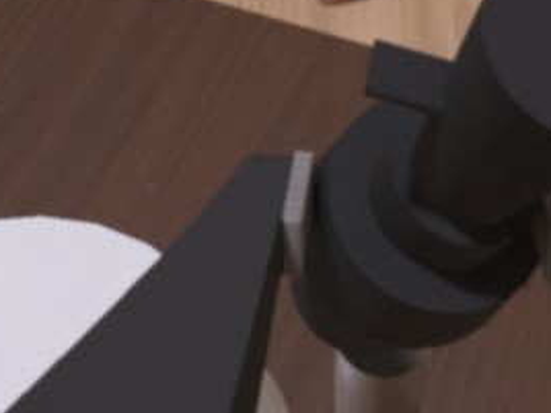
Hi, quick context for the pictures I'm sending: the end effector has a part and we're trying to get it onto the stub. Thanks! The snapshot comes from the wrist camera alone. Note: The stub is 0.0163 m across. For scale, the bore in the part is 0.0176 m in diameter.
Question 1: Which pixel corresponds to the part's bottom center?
(363, 281)
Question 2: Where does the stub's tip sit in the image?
(384, 331)
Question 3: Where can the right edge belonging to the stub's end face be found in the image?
(434, 334)
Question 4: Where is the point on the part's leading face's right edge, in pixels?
(434, 290)
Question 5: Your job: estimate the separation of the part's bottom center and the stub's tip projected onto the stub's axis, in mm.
15.1
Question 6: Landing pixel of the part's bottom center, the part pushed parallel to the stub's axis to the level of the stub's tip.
(361, 327)
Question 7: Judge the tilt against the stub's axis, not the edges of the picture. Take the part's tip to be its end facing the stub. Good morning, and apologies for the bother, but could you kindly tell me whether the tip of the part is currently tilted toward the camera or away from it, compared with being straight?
Away
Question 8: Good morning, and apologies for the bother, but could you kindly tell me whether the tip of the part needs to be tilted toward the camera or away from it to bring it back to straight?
Toward
